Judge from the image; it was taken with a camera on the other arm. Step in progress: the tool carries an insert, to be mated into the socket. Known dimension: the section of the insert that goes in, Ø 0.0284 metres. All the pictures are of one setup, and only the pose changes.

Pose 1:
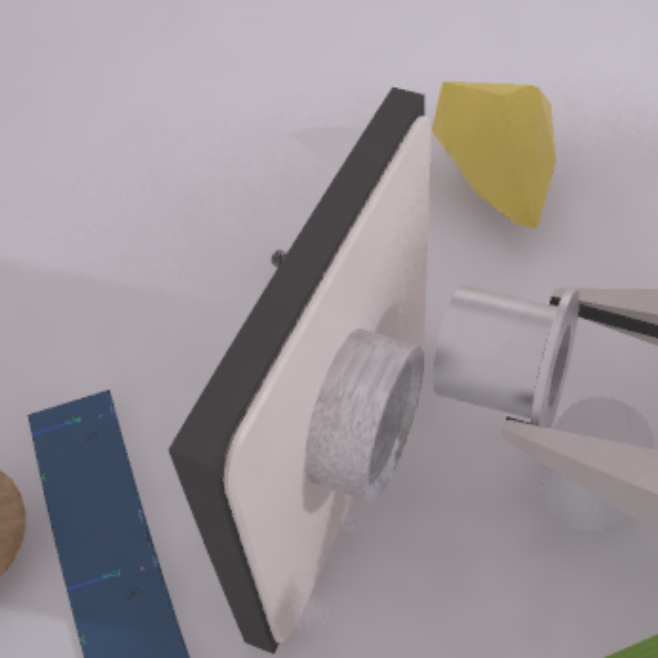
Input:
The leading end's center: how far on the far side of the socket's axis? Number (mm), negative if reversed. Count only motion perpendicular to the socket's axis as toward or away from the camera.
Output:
18

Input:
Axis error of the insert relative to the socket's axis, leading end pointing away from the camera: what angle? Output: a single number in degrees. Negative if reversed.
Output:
4
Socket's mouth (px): [396, 424]
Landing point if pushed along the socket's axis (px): [438, 336]
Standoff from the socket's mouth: 4 mm

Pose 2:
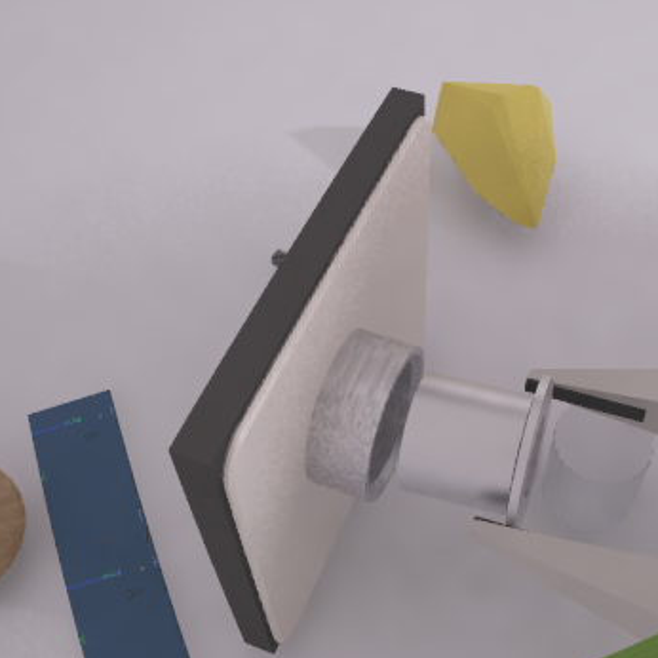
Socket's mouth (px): [396, 424]
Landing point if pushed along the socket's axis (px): [395, 424]
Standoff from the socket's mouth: 5 mm

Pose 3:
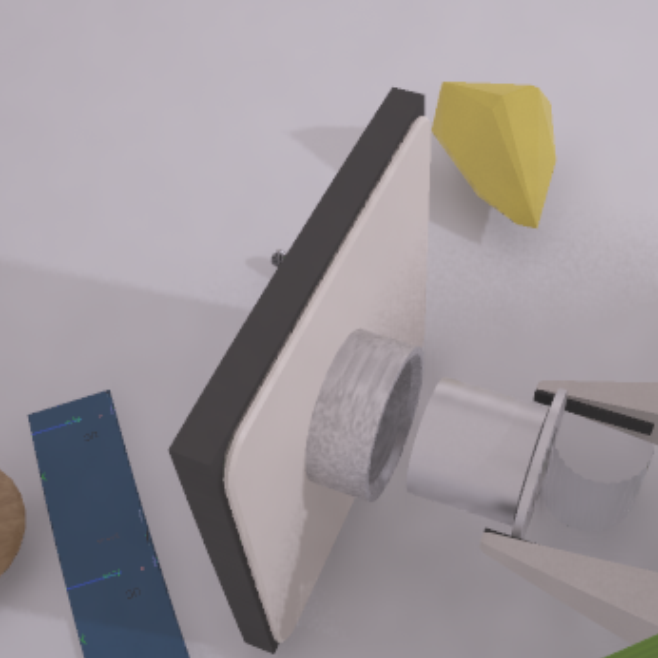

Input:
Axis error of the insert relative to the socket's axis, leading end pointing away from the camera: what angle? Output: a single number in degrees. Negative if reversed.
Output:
0
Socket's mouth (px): [396, 424]
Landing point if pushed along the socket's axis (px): [396, 424]
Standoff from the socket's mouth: 8 mm

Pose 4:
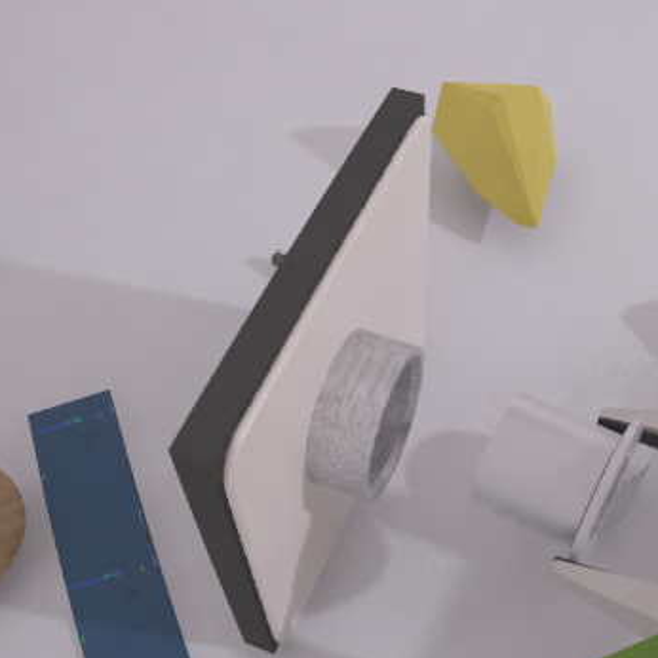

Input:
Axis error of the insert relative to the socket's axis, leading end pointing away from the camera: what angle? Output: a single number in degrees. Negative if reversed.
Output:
5
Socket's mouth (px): [396, 424]
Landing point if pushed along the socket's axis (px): [399, 417]
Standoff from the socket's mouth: 24 mm

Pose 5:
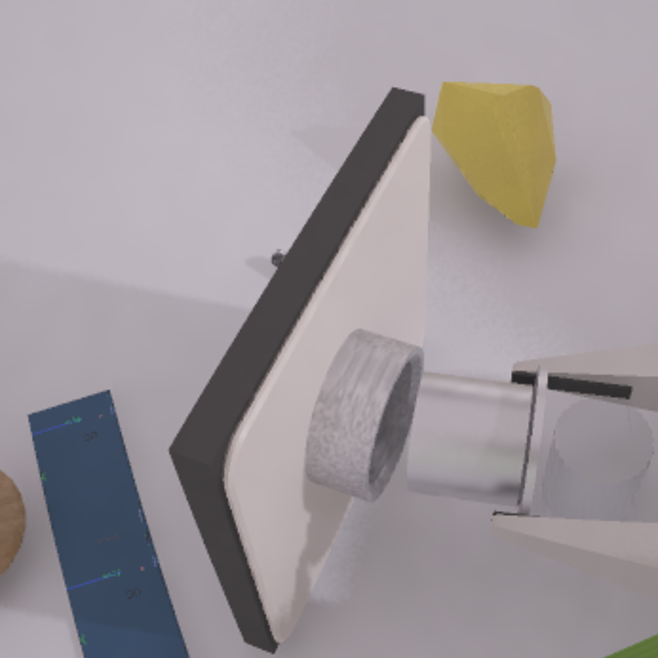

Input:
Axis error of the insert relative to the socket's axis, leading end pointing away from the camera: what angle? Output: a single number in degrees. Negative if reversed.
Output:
-5
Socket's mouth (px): [396, 424]
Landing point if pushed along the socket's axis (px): [396, 425]
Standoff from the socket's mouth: 5 mm

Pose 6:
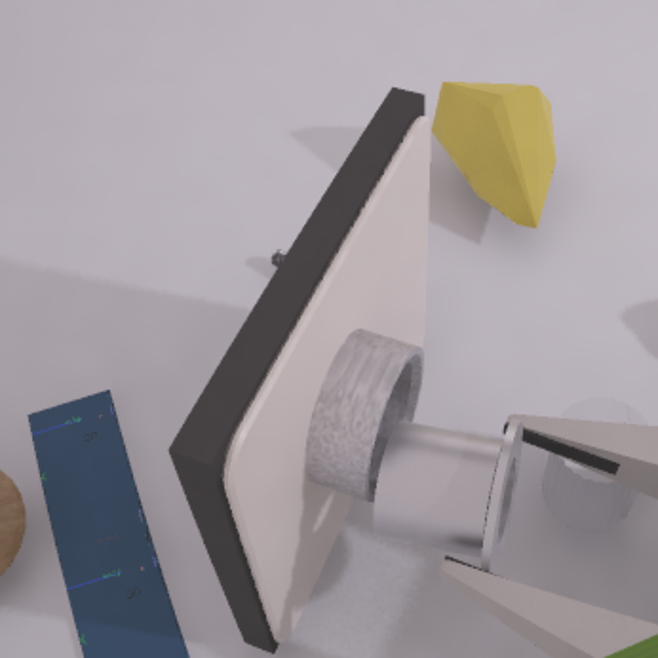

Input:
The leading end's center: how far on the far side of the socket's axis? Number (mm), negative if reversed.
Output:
5
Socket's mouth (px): [396, 424]
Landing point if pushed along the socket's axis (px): [383, 476]
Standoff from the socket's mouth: 2 mm

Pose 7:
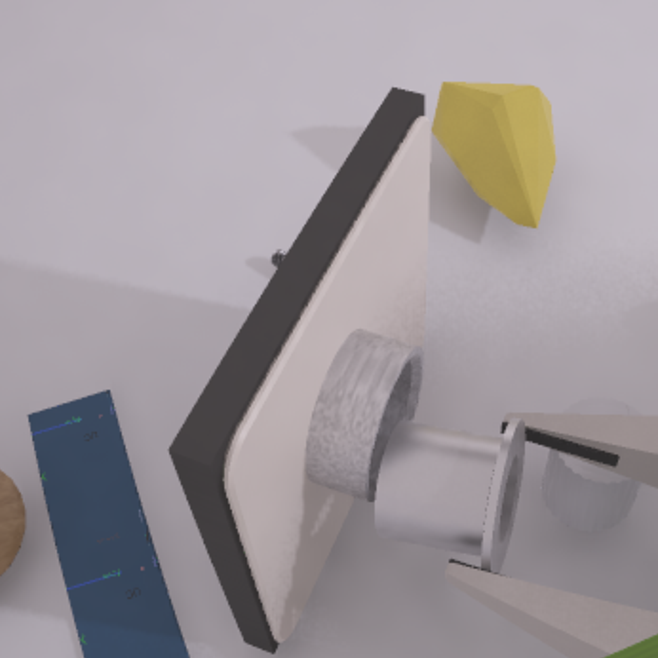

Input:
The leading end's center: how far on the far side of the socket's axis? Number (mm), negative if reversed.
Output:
5

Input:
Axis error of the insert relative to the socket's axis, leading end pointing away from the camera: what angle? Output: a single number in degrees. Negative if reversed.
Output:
3
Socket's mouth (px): [396, 424]
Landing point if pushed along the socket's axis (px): [384, 476]
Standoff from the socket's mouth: 2 mm

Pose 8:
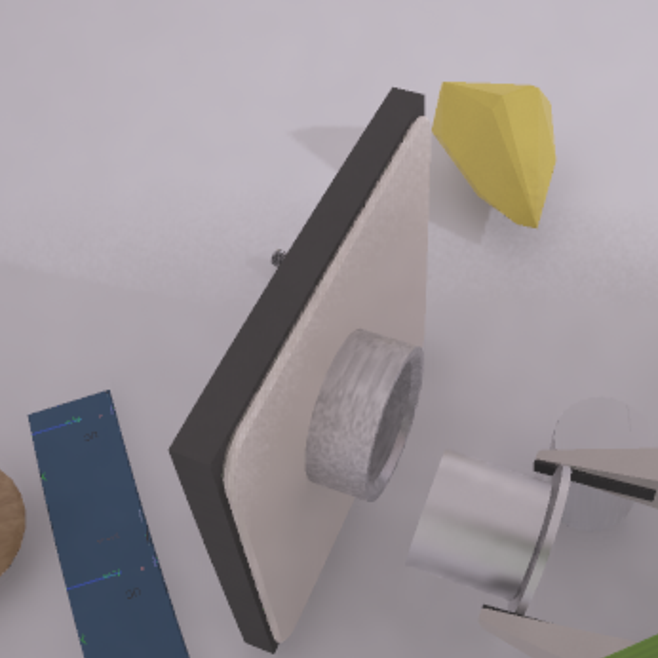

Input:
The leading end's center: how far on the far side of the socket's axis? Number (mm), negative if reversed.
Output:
-3

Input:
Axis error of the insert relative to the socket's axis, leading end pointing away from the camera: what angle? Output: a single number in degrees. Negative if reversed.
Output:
-7
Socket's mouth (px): [396, 424]
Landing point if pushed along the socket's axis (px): [372, 488]
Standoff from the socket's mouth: 13 mm
